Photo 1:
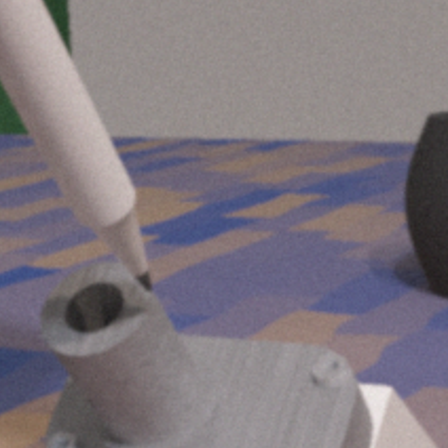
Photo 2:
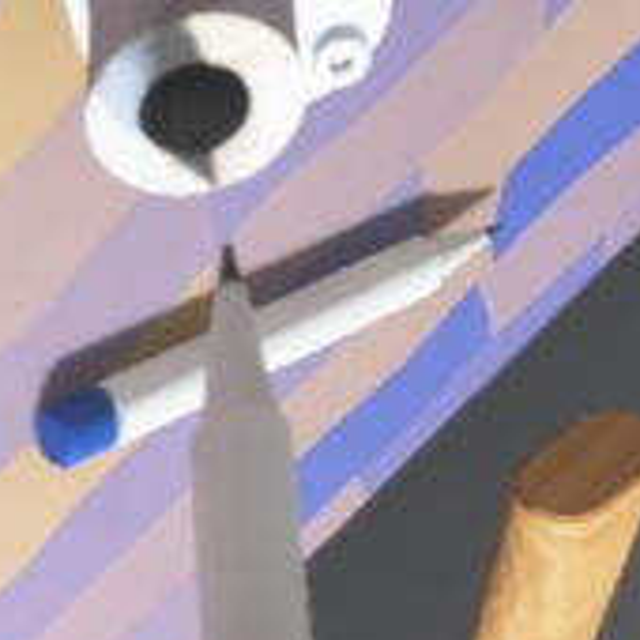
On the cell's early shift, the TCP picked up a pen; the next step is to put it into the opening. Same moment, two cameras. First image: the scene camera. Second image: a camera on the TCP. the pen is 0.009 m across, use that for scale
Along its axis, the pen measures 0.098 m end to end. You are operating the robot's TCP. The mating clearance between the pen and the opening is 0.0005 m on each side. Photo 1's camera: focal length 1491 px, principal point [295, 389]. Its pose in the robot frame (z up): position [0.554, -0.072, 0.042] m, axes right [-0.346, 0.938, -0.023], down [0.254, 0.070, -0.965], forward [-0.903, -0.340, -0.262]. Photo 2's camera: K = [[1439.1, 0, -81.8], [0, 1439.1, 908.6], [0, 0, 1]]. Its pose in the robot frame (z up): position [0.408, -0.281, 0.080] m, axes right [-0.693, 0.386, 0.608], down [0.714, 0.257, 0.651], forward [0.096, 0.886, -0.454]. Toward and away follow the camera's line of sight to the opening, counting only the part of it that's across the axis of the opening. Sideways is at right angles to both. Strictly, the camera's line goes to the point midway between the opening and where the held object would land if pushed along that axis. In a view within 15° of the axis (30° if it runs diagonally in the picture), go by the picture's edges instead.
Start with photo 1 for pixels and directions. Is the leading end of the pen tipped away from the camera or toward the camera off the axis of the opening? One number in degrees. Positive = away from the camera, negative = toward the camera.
2

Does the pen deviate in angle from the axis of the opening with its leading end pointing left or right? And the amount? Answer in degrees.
left, 2°

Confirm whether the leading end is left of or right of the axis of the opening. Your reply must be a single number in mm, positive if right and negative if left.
8.6

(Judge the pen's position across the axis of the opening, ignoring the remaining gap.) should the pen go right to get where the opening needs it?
no

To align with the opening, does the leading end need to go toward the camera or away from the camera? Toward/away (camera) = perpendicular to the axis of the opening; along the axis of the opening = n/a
away

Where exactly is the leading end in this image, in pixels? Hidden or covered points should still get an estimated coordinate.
[149, 289]

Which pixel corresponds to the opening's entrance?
[94, 307]

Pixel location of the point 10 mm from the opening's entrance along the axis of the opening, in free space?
[68, 267]

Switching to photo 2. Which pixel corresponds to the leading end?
[227, 245]

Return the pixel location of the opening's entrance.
[194, 110]

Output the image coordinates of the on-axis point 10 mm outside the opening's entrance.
[199, 204]

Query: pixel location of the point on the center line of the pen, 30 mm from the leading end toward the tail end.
[247, 540]

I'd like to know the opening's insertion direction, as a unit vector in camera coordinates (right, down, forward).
[0.02, -0.95, 0.30]

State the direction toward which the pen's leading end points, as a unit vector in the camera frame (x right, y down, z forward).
[0.00, -0.96, 0.26]

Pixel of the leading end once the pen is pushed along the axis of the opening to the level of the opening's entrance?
[225, 204]

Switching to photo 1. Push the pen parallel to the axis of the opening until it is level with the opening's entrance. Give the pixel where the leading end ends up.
[160, 308]

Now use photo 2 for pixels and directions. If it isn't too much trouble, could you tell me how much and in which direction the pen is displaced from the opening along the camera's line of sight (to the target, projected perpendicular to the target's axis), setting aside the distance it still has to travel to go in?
11.1 mm away from the camera

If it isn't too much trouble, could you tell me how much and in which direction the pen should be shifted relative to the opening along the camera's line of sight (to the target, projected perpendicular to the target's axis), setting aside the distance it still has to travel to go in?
11.1 mm toward the camera

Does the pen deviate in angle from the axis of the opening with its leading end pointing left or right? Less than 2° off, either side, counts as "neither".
neither
